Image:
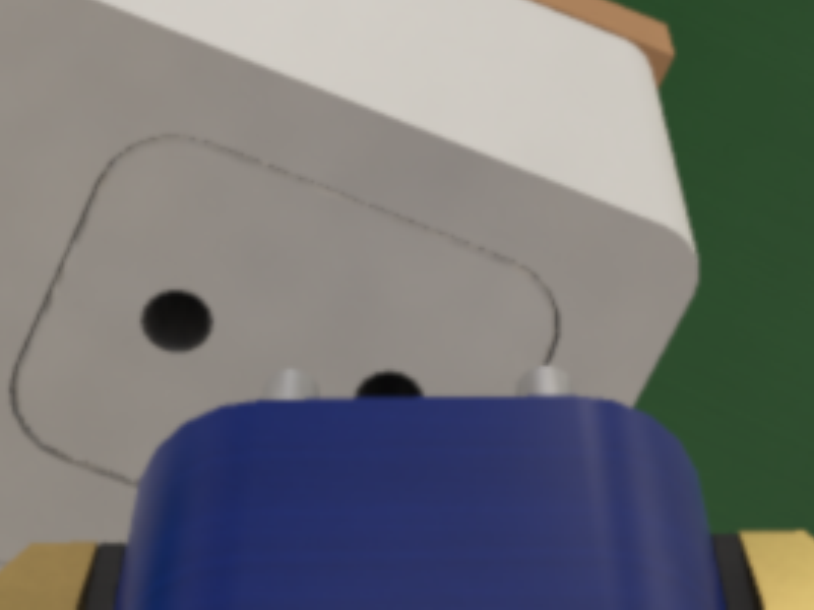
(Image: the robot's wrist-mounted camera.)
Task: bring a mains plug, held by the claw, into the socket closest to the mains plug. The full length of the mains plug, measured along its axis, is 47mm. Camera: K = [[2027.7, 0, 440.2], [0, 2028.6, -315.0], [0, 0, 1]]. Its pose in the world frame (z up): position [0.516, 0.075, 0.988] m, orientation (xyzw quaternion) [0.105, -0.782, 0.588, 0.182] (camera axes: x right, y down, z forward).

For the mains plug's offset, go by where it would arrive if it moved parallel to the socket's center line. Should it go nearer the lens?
No
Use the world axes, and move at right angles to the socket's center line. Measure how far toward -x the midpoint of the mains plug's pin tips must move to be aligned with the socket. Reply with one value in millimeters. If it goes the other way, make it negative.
-7
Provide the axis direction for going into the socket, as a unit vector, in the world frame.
[-0.04, -1.00, 0.00]
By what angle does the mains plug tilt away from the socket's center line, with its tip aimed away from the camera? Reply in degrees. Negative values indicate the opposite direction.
-0.6
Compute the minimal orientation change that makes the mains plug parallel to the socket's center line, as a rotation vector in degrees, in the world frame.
[0, 0, -1]
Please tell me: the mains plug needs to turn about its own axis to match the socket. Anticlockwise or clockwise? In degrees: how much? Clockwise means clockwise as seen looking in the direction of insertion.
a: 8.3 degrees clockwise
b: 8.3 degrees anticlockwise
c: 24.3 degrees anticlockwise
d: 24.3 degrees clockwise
d
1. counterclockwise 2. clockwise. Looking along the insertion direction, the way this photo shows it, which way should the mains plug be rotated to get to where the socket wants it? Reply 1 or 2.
2
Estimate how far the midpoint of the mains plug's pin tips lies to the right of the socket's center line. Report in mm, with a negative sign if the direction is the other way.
11
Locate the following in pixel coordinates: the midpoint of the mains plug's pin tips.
(417, 388)
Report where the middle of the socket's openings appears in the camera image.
(283, 361)
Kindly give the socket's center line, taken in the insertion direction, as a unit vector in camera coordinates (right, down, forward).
[-0.01, -0.27, 0.96]
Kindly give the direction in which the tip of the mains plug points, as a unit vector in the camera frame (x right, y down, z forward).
[-0.02, -0.28, 0.96]
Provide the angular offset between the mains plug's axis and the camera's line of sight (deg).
35.4 degrees
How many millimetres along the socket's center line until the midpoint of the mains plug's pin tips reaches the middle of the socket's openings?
14 mm
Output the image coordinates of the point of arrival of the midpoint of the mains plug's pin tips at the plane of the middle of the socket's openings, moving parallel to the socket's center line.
(417, 286)
